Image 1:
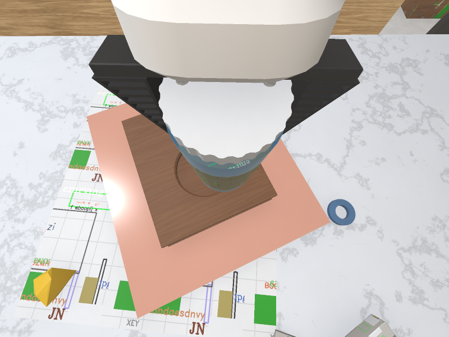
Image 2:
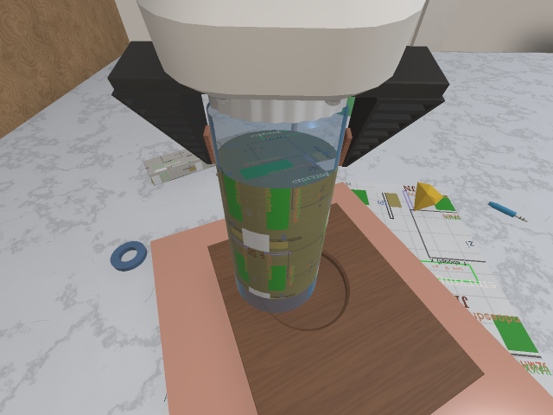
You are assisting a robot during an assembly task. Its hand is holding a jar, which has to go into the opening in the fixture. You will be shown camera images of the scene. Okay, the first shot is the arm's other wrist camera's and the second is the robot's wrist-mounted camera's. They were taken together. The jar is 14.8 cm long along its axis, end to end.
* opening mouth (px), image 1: (205, 166)
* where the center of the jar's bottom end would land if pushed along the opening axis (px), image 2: (275, 280)
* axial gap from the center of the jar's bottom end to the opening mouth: 8.5 mm
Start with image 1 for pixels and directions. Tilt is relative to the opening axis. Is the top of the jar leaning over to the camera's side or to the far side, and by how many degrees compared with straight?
To the camera's side, 7 degrees.
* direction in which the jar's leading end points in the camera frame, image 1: [-0.01, 0.20, 0.98]
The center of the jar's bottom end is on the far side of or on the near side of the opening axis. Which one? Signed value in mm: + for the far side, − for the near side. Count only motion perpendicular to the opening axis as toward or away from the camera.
-4.2
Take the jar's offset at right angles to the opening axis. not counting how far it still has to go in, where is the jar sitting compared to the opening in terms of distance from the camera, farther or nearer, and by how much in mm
nearer, 4.2 mm
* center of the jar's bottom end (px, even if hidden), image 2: (275, 275)
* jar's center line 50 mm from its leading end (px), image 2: (276, 232)
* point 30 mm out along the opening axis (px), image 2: (307, 263)
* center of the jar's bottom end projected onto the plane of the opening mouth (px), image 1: (223, 167)
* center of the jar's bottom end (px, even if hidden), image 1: (223, 165)
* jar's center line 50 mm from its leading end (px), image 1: (224, 153)
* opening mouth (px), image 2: (303, 281)
